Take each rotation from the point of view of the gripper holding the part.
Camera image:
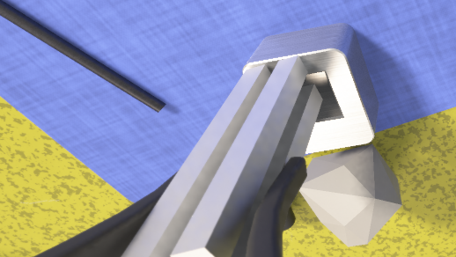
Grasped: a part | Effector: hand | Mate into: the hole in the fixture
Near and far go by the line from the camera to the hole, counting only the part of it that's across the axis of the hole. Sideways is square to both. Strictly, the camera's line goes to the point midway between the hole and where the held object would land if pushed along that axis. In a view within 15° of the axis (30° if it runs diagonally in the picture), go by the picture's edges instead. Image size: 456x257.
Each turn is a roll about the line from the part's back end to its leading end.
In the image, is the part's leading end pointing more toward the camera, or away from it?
Away

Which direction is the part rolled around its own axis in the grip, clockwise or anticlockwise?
Anticlockwise
